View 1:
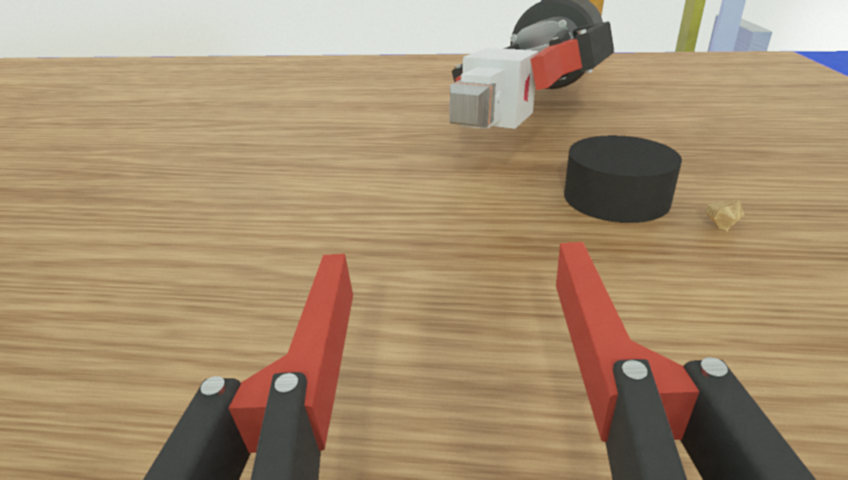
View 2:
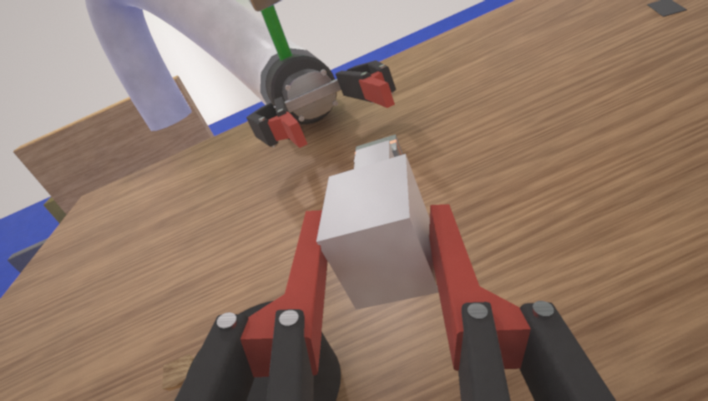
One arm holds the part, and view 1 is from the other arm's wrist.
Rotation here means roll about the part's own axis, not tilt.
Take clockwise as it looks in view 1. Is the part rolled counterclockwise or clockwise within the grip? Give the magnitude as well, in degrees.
clockwise, 17°
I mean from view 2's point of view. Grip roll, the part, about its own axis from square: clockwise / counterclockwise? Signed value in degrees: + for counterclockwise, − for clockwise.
+17
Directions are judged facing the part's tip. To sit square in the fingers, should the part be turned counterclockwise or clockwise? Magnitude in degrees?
counterclockwise, 17°
